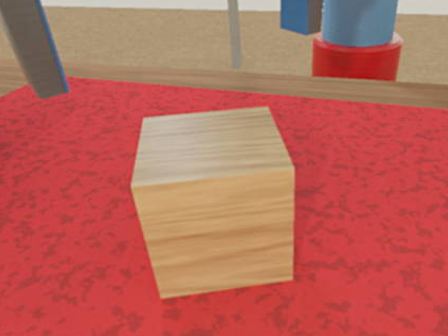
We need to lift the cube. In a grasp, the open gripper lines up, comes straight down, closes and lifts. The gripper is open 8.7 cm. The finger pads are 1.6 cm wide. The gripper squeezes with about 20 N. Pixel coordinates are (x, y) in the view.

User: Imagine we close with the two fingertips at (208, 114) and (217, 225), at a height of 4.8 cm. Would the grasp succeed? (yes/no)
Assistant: yes
